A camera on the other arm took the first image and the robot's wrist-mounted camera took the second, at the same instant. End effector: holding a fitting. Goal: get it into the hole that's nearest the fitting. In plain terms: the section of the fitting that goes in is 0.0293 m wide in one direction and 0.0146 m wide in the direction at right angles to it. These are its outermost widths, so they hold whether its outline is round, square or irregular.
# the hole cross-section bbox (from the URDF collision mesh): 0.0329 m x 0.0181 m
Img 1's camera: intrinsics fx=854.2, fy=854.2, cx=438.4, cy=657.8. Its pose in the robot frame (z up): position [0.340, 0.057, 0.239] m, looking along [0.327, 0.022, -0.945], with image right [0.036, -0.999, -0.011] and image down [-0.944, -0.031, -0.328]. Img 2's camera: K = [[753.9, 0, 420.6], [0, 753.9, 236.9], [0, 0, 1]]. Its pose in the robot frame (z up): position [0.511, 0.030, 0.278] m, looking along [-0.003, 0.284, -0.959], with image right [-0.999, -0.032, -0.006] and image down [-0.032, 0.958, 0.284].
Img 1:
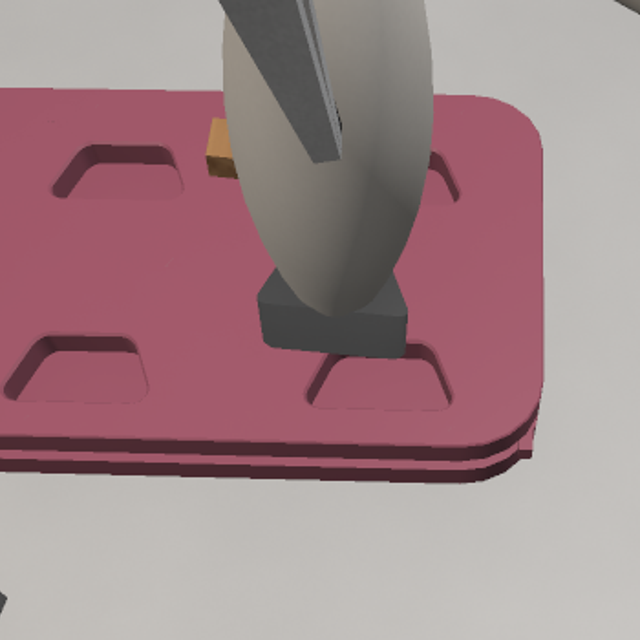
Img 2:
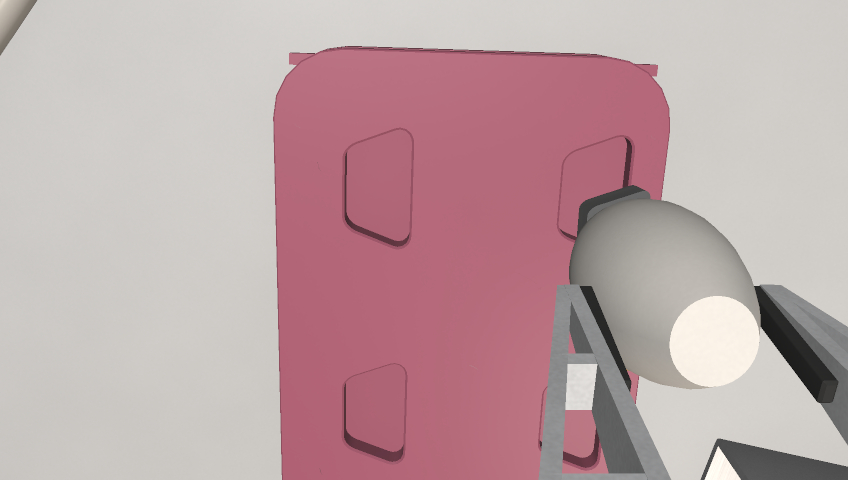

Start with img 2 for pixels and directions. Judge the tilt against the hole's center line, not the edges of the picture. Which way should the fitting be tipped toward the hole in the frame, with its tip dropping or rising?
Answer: rising
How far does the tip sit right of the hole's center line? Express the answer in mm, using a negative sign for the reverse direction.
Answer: -0.2
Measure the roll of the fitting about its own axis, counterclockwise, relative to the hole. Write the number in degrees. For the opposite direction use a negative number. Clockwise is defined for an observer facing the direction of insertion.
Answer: 0
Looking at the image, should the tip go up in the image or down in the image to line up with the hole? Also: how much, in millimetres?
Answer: Up, 8.0 mm
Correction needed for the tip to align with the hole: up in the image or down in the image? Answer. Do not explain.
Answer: Up
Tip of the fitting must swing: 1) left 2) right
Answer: 1
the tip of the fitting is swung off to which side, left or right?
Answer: right
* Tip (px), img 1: x=336, y=327
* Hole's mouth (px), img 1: x=380, y=373
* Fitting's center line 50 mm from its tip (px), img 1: x=329, y=98
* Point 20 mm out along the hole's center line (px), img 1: x=372, y=310
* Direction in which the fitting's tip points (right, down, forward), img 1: [-0.09, 0.35, 0.93]
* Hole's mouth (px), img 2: x=594, y=196
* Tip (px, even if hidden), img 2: x=604, y=240
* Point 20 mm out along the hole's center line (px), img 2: x=611, y=215
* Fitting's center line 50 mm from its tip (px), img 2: x=657, y=289
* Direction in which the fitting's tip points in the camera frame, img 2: [0.03, -0.19, 0.98]
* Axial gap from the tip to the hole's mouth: 15.0 mm
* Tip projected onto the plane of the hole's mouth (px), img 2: x=591, y=224
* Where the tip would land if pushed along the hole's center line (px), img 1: x=344, y=373
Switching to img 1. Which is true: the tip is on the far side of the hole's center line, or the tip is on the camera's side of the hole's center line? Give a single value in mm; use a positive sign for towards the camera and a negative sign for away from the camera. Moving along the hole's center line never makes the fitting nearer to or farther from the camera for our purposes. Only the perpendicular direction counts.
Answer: -1.4
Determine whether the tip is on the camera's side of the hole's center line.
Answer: No
